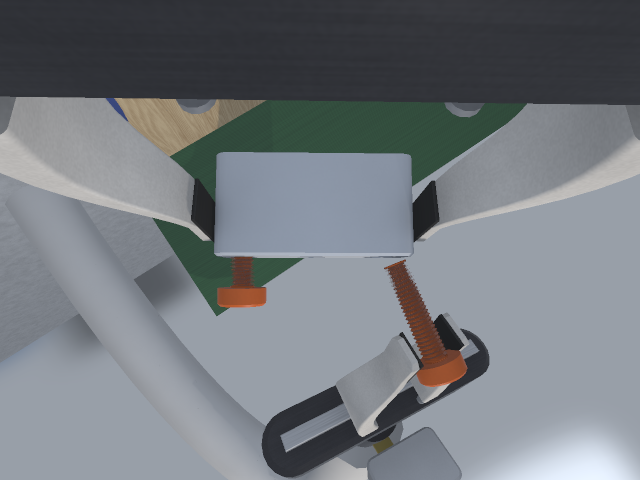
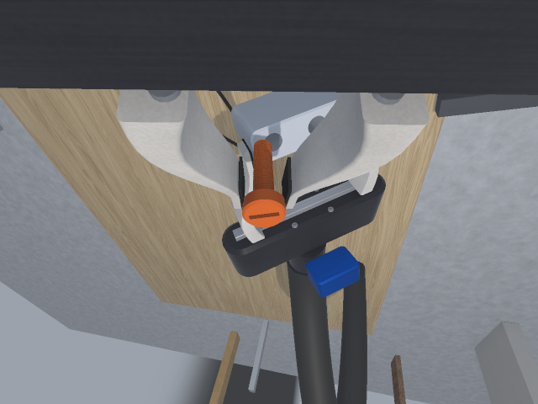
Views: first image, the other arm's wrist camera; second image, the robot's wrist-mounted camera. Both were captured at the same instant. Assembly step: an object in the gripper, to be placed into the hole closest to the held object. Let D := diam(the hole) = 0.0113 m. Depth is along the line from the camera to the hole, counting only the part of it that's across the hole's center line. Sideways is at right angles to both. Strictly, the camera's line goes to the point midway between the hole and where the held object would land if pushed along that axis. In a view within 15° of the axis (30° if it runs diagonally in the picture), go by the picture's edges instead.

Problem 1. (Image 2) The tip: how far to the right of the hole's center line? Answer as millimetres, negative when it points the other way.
-5.7

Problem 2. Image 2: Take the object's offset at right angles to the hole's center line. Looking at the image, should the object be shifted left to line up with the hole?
No

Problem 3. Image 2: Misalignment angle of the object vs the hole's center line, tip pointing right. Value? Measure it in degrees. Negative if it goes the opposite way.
22

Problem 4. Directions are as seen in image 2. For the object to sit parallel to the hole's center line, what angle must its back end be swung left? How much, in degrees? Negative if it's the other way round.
-22

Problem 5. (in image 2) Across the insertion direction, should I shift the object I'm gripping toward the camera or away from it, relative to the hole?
I should shift it away from the camera.

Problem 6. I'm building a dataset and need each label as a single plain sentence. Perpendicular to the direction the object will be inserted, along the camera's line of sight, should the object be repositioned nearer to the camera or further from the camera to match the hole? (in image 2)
It should be repositioned further from the camera.
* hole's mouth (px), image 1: (378, 257)
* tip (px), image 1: (394, 263)
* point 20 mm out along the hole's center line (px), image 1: (379, 306)
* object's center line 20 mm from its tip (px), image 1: (414, 309)
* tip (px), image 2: (262, 146)
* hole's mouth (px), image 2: (273, 142)
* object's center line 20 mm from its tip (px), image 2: (263, 171)
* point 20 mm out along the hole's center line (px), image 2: (288, 160)
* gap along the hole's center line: 2.6 mm
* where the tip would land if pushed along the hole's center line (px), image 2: (260, 144)
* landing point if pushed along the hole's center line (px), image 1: (394, 257)

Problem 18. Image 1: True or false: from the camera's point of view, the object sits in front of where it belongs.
False
